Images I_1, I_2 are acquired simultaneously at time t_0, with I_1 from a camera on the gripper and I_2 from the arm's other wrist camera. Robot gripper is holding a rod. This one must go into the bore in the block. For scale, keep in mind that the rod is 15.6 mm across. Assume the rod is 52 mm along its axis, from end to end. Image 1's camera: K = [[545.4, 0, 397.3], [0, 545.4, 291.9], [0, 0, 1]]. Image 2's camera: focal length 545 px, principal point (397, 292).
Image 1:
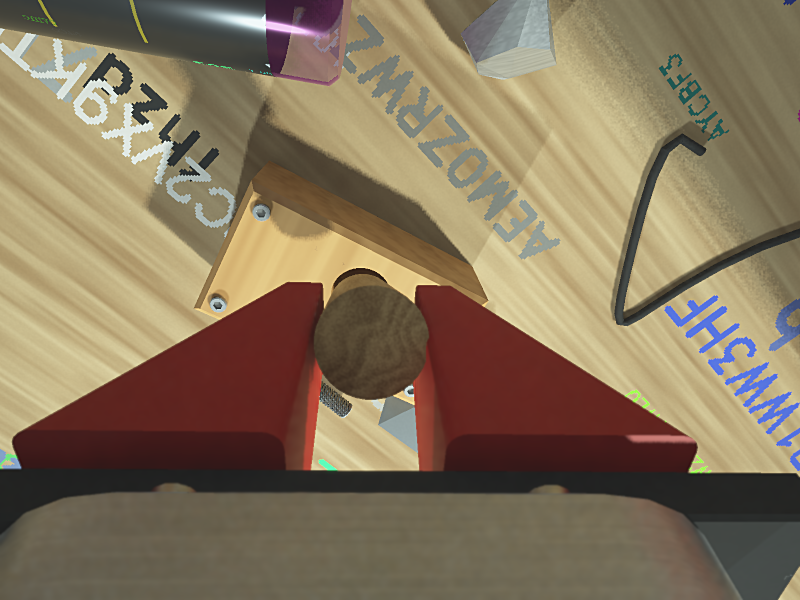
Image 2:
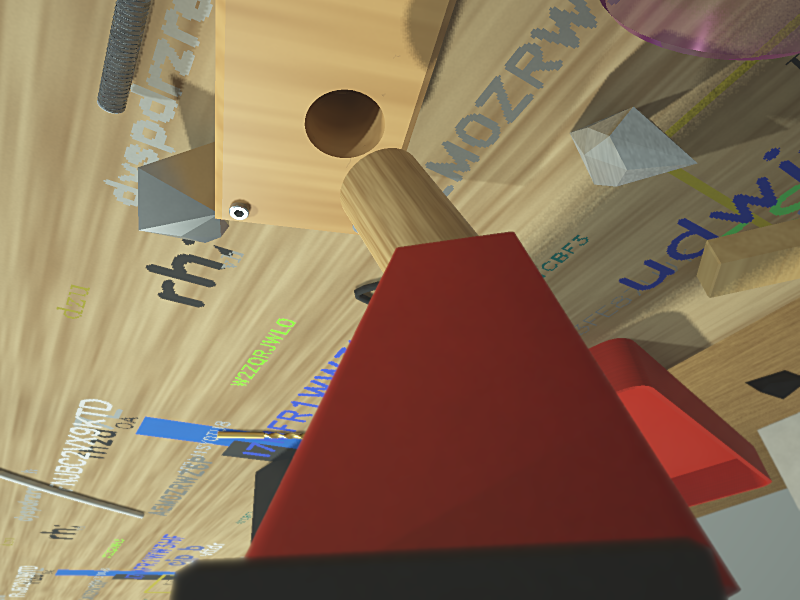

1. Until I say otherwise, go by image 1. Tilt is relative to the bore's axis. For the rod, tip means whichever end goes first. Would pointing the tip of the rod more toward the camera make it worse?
No
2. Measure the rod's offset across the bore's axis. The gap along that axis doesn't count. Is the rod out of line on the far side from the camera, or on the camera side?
On the camera side, 5.7 mm.
